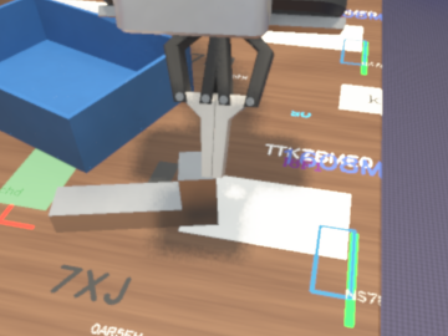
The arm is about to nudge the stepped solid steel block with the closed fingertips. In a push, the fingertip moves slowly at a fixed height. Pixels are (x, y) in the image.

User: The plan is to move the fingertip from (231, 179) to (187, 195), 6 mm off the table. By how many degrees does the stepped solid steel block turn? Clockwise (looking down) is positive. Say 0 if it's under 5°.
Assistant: 9
